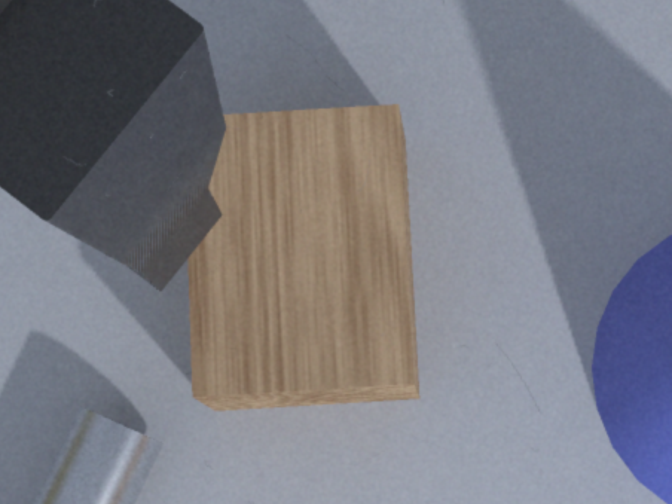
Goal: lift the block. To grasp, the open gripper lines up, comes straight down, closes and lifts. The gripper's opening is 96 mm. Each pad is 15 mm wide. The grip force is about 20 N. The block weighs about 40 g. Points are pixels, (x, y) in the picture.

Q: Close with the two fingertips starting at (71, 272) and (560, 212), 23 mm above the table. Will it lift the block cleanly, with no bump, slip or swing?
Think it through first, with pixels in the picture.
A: Way in: clear.
The fingers overlap it by 6 mm from their tips.
Width at the pads: 42 mm
Once gripped, the pads press on it head-on.
Weight: about 40 g
Center of mass: (304, 261), 2 mm horizontally from the middle of where it's gripped
The pads can hold that.
Answer: Yes.
